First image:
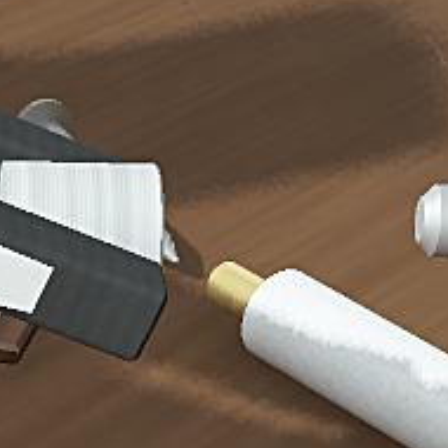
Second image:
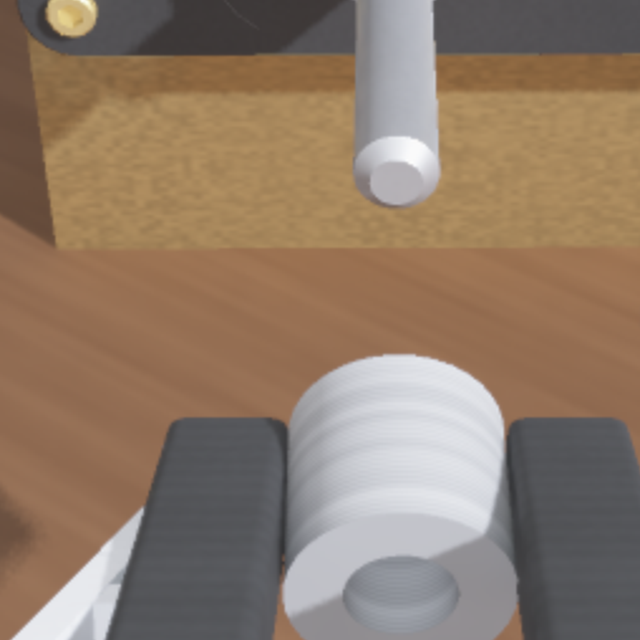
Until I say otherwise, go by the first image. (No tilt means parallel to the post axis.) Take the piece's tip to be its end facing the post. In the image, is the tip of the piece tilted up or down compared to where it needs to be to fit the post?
up

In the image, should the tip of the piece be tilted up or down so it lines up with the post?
down

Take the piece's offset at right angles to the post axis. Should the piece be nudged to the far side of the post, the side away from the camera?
No

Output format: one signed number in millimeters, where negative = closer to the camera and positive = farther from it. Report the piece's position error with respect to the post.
2

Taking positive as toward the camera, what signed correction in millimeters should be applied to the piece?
+2 mm

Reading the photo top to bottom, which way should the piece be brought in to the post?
Toward the top
